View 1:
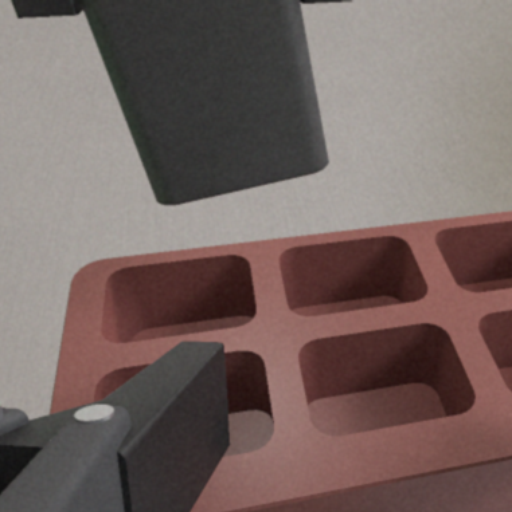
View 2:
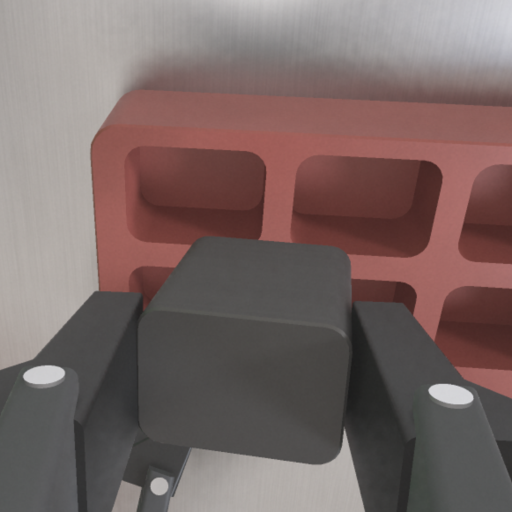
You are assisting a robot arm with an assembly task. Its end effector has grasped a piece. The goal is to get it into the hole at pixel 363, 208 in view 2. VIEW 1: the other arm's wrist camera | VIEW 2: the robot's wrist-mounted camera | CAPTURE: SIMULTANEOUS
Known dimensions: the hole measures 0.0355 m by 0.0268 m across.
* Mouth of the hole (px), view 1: [351, 273]
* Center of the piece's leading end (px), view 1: [241, 166]
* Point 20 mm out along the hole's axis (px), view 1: [353, 208]
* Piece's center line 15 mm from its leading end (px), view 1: [219, 90]
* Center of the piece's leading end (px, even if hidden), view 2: [266, 296]
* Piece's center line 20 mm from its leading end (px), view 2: [254, 336]
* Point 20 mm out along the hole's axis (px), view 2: [375, 245]
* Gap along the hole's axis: 37 mm
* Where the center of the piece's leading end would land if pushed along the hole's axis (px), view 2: [266, 219]
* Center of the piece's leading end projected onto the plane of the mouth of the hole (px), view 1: [259, 298]
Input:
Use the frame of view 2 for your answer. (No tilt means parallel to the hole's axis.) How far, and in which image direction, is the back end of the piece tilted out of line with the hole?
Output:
4.6° to the left
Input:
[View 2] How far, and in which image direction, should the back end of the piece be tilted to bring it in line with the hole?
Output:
4.6° to the right
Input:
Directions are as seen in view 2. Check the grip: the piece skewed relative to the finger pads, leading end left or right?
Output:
Right
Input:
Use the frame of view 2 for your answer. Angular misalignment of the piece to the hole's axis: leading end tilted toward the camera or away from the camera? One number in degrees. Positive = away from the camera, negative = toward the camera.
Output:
11.8
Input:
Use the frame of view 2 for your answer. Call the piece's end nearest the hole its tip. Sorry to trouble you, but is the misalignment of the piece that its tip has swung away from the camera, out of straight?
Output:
Yes
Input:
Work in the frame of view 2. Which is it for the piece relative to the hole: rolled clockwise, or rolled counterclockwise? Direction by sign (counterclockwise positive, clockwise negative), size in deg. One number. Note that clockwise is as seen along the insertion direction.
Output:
1.6
